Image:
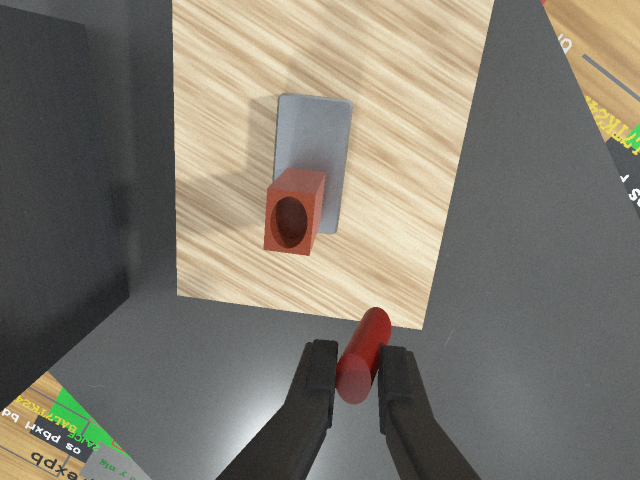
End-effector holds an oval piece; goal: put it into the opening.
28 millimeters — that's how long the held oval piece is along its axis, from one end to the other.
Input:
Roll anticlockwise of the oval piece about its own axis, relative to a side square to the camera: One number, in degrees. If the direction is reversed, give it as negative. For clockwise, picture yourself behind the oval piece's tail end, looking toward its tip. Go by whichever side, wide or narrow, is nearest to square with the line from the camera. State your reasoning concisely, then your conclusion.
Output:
Across its tip, its midline runs from (360, 325) to (391, 332)
Square to the camera, that would run from (361, 321) to (390, 335)
So it's rolled about 16° anticlockwise
So: 16
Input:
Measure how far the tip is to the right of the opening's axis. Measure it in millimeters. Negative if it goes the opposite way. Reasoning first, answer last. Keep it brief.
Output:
Tip at (375, 328), opening at (288, 223)
Gap along the axis ≈ 10.7 mm
Pushed straight in, it lands at (374, 312)
Its miss has a component of 99.4 px to the right
Scale that way ≈ 2.96 px/mm
Offset = 99.4 / 2.96 = 33.6 mm
So: 33.6
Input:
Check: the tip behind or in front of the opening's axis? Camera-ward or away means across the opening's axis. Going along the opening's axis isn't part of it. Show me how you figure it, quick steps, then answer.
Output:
Tip at (375, 328), opening at (288, 223)
Gap along the axis ≈ 10.7 mm
Pushed straight in, it lands at (374, 312)
Its miss has a component of 73.7 px away from the viewer
Scale that way ≈ 2.7 px/mm
Offset = 73.7 / 2.7 = 27.3 mm
So: behind
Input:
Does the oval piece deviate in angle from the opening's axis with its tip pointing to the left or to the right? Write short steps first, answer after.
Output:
Tip at (375, 328)
20 mm back along its center line: (360, 362)
If it were straight, that would be at (377, 367)
The difference has a component of 18.0 px to the left
At about 3.59 px/mm, that's 18.0 / 3.59 = 5.0 mm
Its tail end leans asin(5.0 / 20) = 14° that way, so its tip points to the right
So: right
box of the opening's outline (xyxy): [270, 196, 307, 248]
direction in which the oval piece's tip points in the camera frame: [0.34, -0.29, 0.90]
